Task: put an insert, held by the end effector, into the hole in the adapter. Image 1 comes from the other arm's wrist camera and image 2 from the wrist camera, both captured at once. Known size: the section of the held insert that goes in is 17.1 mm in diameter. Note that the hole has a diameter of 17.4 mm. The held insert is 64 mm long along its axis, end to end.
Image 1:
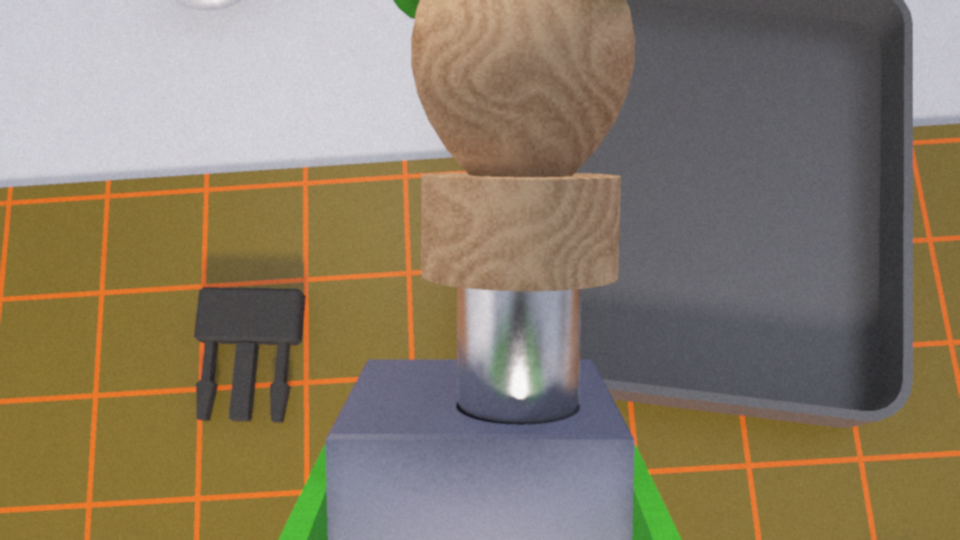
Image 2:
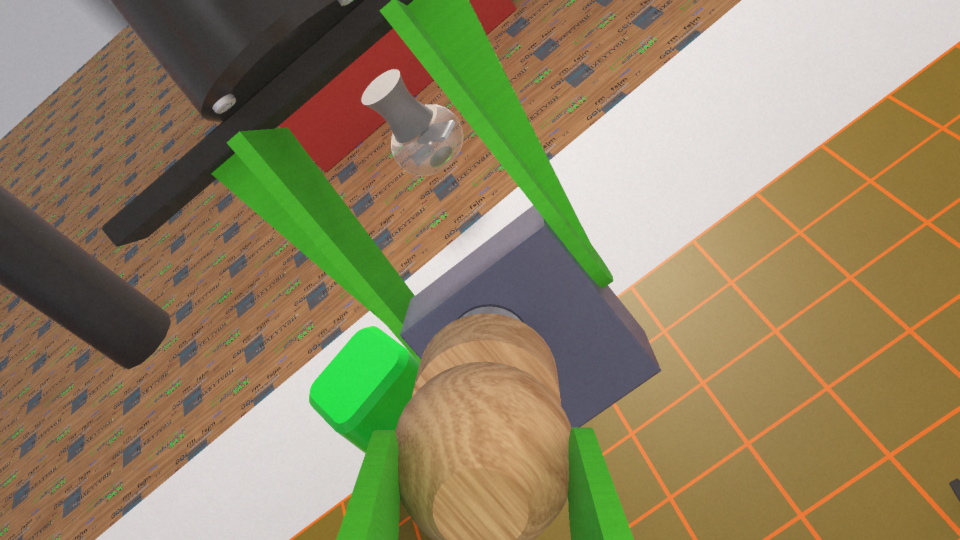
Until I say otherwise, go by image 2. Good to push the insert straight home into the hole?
Yes. It's lined up and straight, so push it straight in.
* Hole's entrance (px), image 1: (517, 405)
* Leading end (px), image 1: (517, 404)
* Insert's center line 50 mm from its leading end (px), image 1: (522, 37)
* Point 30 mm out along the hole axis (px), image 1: (519, 190)
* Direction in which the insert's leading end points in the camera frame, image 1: [-0.01, 0.99, 0.14]
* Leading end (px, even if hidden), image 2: (489, 343)
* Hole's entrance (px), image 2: (489, 342)
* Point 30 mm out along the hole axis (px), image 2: (487, 405)
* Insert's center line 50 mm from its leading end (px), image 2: (483, 461)
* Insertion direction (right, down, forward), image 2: [0.02, -0.30, 0.95]
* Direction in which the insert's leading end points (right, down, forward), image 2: [0.03, -0.30, 0.95]
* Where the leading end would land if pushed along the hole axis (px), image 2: (489, 342)
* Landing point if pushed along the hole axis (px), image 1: (517, 405)
